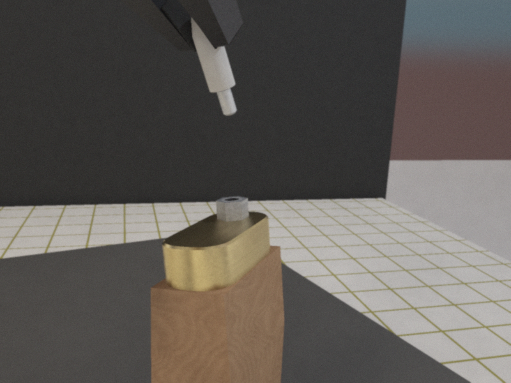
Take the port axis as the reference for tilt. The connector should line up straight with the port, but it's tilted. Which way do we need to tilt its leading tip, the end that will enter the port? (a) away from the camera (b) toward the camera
b

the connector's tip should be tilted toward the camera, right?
yes

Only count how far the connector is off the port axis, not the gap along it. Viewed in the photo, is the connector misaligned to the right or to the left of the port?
Right

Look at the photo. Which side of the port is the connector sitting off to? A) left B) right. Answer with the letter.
B

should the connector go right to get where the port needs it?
no

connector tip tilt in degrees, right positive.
13

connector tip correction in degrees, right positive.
-13

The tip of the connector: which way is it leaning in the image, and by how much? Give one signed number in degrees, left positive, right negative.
-13°
